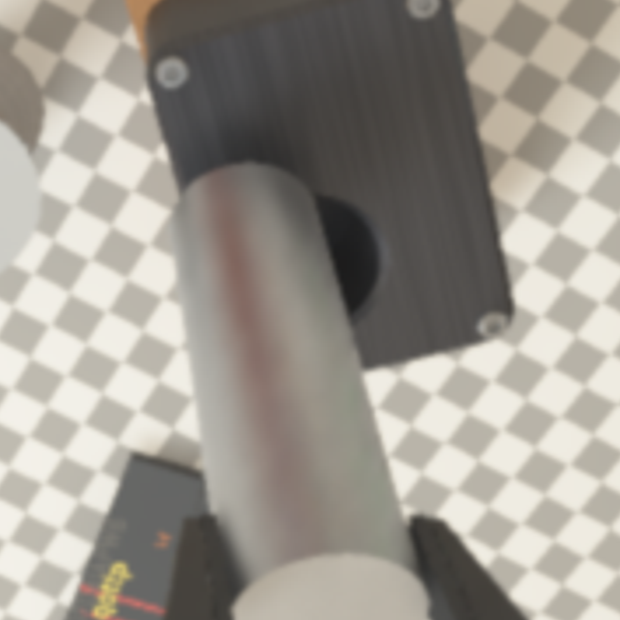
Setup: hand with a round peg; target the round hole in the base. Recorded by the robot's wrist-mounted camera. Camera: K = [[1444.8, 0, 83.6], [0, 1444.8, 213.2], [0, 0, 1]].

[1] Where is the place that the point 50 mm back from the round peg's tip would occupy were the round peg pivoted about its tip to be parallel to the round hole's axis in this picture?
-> (264, 347)
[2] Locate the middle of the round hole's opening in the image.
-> (309, 268)
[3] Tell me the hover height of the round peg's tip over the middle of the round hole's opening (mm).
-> 8.3 mm
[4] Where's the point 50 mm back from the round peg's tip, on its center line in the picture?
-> (282, 410)
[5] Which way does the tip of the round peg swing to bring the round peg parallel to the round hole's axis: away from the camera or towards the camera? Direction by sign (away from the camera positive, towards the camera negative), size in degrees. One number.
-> 15.0
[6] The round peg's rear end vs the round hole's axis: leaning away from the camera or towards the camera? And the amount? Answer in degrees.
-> Away, 15.0 deg
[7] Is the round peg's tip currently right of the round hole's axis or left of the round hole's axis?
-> Left
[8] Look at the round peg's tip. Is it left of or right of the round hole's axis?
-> Left
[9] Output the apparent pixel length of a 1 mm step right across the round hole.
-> 5.1
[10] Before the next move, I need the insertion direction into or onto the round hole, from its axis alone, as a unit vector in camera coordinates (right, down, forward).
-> [0.03, -0.38, 0.92]
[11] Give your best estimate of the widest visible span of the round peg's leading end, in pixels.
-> 148 px
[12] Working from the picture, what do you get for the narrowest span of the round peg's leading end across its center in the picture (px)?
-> 115 px
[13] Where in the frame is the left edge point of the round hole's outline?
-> (239, 284)
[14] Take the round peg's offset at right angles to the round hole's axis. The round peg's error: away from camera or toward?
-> Toward the camera.
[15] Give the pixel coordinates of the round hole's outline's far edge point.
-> (323, 330)
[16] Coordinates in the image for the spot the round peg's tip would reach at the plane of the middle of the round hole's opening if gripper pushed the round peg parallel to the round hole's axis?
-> (239, 207)
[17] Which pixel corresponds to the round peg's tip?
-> (242, 224)
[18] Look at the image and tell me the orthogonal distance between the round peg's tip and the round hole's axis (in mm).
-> 19.4 mm
